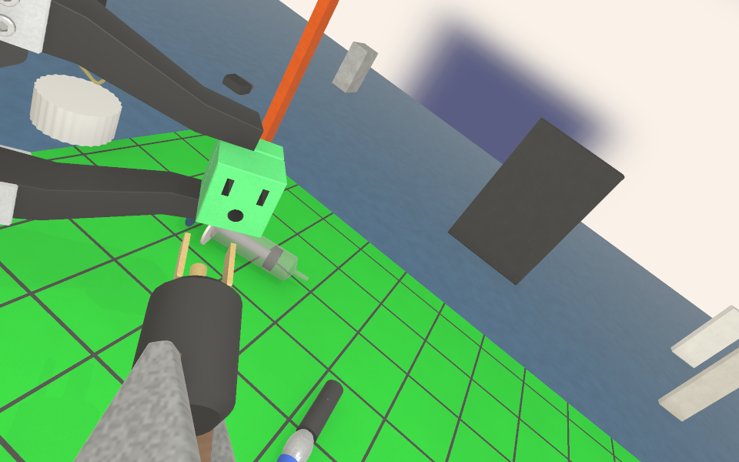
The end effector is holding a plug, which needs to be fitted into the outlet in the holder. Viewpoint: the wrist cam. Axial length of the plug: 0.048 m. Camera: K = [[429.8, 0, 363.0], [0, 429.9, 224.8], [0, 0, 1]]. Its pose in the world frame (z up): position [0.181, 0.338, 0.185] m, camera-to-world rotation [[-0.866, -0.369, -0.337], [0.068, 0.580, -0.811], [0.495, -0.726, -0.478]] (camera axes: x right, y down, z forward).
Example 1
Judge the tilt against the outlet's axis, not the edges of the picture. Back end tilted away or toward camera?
away
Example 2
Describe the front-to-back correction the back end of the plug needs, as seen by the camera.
Leaning toward the camera
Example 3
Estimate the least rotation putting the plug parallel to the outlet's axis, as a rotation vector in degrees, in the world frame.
[7, 1, 0]
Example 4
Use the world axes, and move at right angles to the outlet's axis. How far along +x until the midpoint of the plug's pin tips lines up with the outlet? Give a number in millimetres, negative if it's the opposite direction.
-10.4
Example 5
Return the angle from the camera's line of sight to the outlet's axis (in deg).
36
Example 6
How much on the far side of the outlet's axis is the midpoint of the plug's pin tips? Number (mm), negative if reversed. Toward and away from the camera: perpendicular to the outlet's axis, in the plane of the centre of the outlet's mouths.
-2.8
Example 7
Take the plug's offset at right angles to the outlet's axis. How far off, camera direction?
2.8 mm too close to the camera.
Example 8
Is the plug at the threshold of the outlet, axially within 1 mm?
no
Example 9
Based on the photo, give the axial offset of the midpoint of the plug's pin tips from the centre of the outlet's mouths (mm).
30.9
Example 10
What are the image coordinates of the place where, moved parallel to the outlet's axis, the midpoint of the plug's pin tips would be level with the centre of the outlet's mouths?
[211, 194]
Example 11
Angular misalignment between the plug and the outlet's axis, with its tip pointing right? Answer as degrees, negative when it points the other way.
2
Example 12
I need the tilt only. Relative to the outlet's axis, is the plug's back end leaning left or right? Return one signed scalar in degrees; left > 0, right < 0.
2
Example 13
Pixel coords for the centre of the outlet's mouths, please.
[240, 203]
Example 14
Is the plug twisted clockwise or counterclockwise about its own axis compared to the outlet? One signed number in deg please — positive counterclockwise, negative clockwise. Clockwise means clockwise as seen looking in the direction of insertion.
1
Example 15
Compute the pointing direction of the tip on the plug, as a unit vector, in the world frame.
[0.15, -0.98, 0.13]
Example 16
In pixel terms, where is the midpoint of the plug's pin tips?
[204, 255]
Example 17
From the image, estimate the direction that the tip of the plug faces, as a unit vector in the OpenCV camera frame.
[-0.13, -0.72, 0.68]
